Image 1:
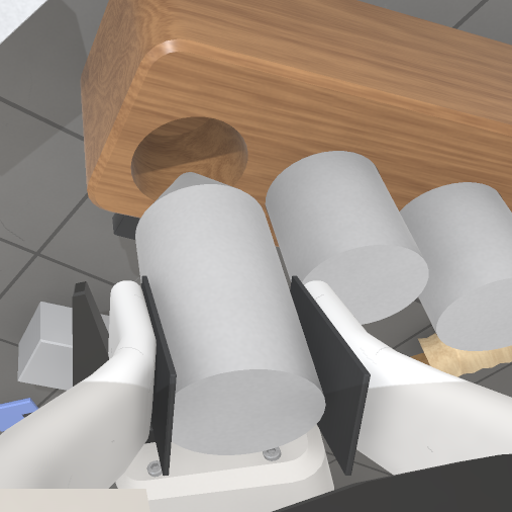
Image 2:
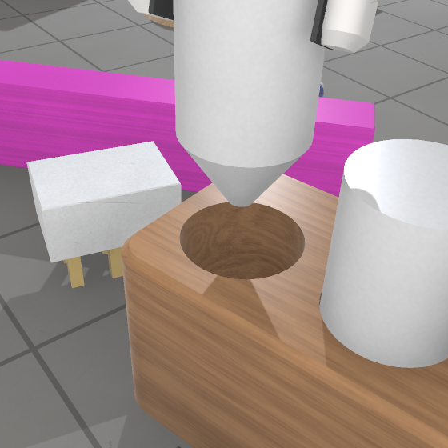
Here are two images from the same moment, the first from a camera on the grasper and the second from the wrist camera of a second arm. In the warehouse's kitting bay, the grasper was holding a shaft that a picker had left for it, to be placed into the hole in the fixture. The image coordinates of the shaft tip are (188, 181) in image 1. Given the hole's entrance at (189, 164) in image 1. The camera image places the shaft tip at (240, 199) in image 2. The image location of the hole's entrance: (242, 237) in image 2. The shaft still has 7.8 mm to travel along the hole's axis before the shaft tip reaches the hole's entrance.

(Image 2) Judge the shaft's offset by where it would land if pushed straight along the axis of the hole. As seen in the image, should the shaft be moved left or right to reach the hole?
Right
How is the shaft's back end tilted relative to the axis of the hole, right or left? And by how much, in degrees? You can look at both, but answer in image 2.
0°
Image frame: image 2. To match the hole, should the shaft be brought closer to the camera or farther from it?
Closer
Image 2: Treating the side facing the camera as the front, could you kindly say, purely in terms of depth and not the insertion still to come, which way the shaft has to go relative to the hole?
Toward the front
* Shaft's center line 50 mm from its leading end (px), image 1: (235, 390)
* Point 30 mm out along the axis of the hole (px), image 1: (212, 266)
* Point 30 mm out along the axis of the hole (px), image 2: (251, 100)
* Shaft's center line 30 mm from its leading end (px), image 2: (249, 52)
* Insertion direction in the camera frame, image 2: [-0.04, 0.79, 0.61]
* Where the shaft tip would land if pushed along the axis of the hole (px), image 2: (238, 230)
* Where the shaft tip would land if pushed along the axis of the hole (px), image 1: (183, 157)
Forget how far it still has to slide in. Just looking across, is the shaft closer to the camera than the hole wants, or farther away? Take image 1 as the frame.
closer
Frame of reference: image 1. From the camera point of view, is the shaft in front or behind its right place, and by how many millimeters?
In front, 2.1 mm
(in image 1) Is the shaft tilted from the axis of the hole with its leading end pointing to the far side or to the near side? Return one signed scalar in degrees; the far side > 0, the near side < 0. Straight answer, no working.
0
